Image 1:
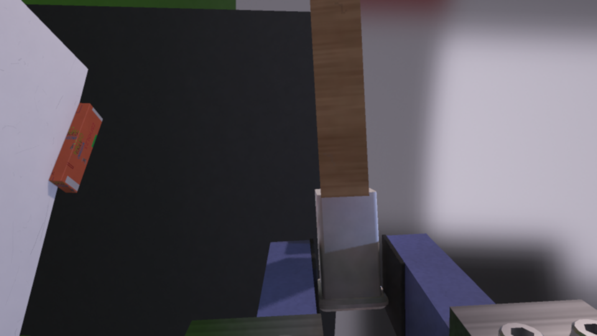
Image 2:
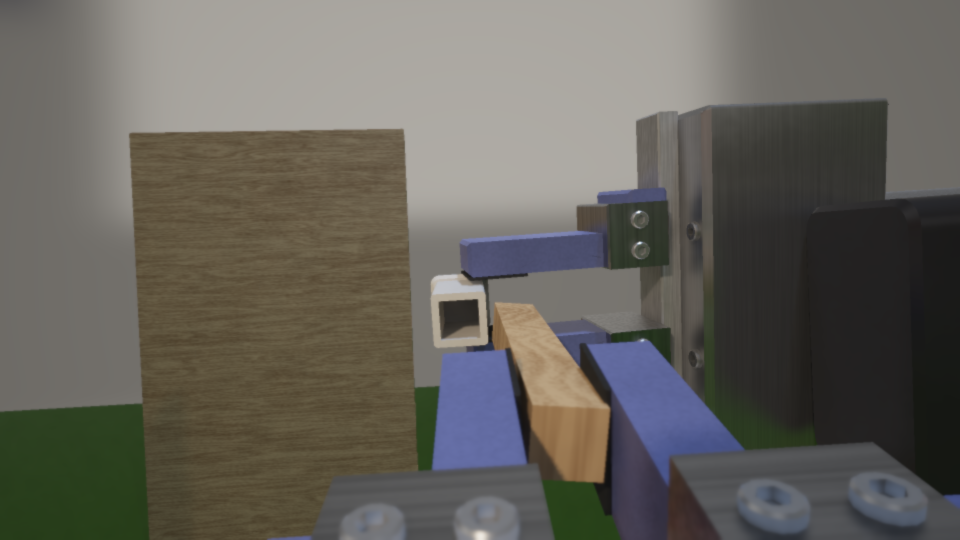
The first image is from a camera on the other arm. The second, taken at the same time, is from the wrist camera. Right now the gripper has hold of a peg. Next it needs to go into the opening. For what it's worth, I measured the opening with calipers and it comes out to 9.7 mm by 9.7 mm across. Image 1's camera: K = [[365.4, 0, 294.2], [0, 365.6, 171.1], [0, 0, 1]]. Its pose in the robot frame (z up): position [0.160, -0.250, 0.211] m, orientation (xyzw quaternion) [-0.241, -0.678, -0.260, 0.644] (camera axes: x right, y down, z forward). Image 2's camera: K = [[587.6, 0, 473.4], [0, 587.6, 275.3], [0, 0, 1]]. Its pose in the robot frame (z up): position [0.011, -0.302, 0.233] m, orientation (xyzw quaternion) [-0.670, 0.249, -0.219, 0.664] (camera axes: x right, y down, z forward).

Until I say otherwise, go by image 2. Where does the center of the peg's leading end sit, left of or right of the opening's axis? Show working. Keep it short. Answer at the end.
Tip at [512, 322], opening at [459, 319]
Gap along the axis ≈ 0.8 mm
Pushed straight in, it lands at [512, 321]
Its miss has a component of 52.5 px right
Scale that way ≈ 4.12 px/mm
Offset = 52.5 / 4.12 = 12.7 mm
=> right
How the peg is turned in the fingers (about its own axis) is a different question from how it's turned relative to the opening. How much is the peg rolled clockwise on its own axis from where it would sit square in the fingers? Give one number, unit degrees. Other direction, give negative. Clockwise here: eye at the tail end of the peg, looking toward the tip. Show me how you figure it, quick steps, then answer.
Across its tip, its midline runs from [493, 321] to [531, 323]
Square in the fingers, that would run from [493, 323] to [531, 320]
So it's rolled about 7° clockwise
=> 7
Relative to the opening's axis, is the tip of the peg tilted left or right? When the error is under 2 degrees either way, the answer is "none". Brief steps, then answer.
Tip at [512, 322]
50 mm back along its center line: [541, 385]
If it were straight, that would be at [536, 385]
The difference has a component of 5.1 px right
At about 6.37 px/mm, that's 5.1 / 6.37 = 0.8 mm
Its tail end leans asin(0.8 / 50) = 1° that way, so its tip points left
=> none
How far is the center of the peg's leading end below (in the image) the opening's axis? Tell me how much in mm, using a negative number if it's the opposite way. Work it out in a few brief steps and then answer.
Tip at [512, 322], opening at [459, 319]
Gap along the axis ≈ 0.8 mm
Pushed straight in, it lands at [512, 321]
Its miss has a component of 1.7 px down in the image
Scale that way ≈ 4.06 px/mm
Offset = 1.7 / 4.06 = 0.4 mm
=> 0.4
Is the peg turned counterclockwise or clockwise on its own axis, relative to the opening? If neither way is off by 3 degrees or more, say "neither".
clockwise
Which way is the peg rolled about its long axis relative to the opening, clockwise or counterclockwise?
clockwise
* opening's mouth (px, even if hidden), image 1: [343, 190]
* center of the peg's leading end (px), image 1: [344, 193]
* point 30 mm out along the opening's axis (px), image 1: [336, 62]
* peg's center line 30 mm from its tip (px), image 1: [337, 42]
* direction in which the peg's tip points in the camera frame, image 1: [0.06, 1.00, 0.07]
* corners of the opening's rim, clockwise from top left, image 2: [438, 301], [478, 298], [480, 338], [440, 340]
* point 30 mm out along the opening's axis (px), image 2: [457, 350]
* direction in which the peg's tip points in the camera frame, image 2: [-0.03, -0.12, 0.99]
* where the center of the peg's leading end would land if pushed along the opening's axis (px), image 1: [345, 197]
